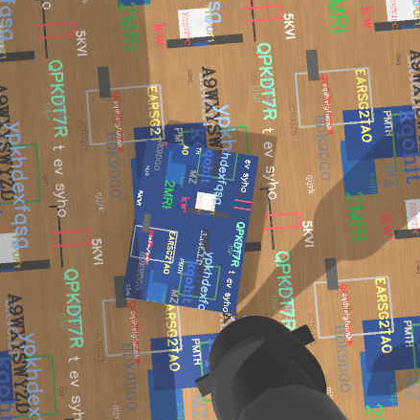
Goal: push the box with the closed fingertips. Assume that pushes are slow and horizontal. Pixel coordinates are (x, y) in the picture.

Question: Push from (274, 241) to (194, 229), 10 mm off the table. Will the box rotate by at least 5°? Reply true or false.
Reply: false
